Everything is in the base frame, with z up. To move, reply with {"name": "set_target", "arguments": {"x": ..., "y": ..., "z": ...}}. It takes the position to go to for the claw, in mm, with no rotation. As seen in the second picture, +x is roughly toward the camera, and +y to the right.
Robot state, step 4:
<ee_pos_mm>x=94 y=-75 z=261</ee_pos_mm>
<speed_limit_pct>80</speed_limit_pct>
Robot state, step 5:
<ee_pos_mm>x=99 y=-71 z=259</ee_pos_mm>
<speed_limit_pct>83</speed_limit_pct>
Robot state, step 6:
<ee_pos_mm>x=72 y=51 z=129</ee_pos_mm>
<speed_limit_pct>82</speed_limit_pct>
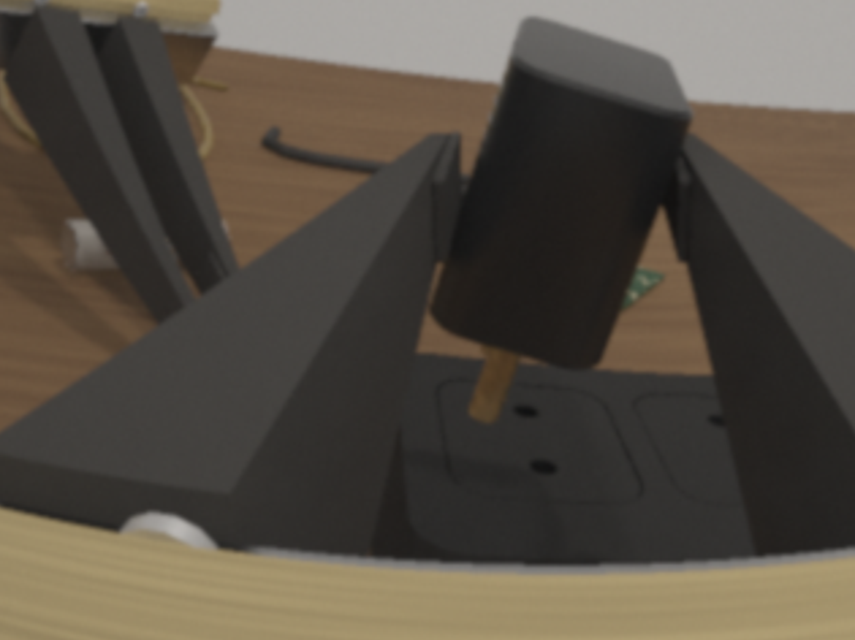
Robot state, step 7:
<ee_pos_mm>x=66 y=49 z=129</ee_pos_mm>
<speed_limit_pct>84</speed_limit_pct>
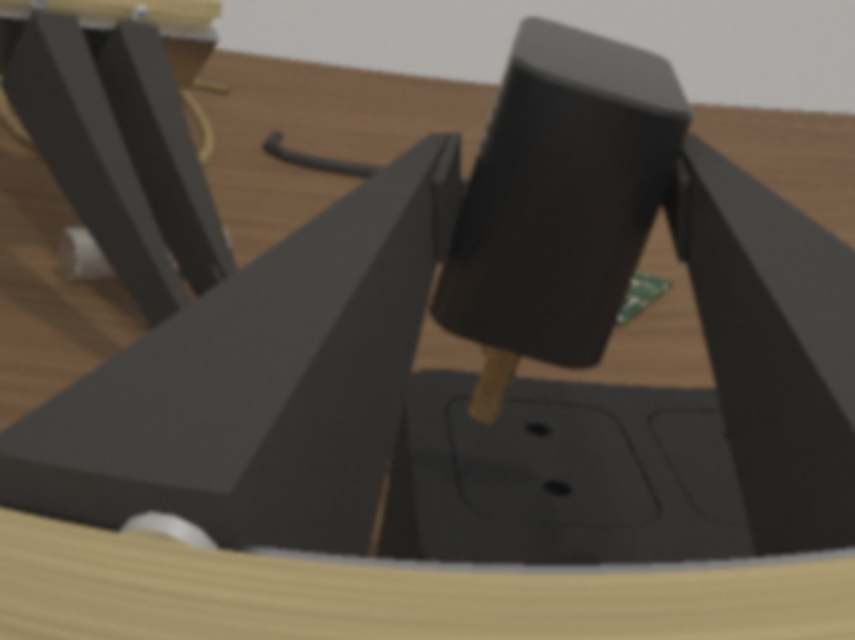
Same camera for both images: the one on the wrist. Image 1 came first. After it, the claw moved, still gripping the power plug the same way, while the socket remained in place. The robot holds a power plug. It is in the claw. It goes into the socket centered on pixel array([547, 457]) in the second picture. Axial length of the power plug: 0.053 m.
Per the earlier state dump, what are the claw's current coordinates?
x=66 y=49 z=129

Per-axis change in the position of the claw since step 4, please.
x=-28 y=124 z=-132

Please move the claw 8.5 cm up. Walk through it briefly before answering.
Now at x=66 y=49 z=129
Move by x=0 y=0 z=85
x: 66 + 0 = 66
y: 49 + 0 = 49
z: 129 + 85 = 214
=> {"name": "set_target", "arguments": {"x": 66, "y": 49, "z": 214}}

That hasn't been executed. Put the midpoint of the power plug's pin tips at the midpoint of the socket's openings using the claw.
{"name": "set_target", "arguments": {"x": 53, "y": 62, "z": 109}}
